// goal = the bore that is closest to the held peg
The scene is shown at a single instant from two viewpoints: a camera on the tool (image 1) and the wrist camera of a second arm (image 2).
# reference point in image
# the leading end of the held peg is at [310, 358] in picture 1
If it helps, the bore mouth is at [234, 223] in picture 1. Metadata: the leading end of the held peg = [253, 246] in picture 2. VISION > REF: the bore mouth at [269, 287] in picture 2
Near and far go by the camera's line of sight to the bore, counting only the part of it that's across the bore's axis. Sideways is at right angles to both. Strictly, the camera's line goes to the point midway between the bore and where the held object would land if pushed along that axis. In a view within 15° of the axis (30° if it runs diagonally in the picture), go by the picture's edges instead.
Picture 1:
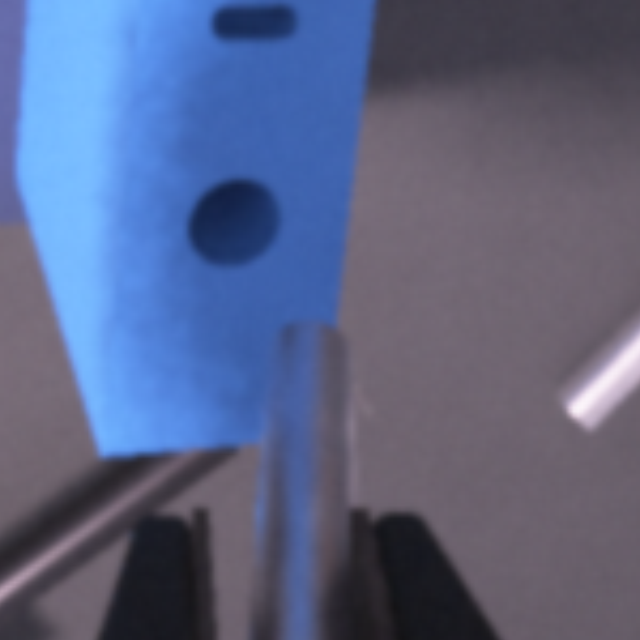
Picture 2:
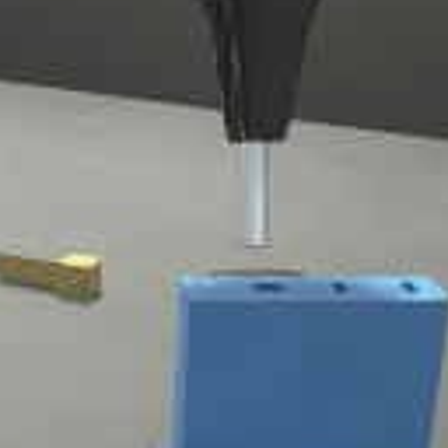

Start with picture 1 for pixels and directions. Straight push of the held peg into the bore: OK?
No. Swing the held peg's rear end 17° right and 10° away from the camera, pivoting on its tip. Move the held peg 6.0 mm towards the camera. Then guide it straight in.
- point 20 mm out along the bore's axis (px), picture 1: [316, 373]
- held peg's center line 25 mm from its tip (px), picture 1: [303, 607]
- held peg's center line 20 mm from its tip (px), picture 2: [253, 158]
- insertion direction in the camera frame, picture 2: [-0.02, 0.89, 0.45]
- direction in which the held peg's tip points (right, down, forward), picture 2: [0.02, 0.99, 0.12]
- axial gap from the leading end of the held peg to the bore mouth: 11.1 mm
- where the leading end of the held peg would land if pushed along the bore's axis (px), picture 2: [250, 291]
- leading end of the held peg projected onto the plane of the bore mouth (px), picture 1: [265, 277]
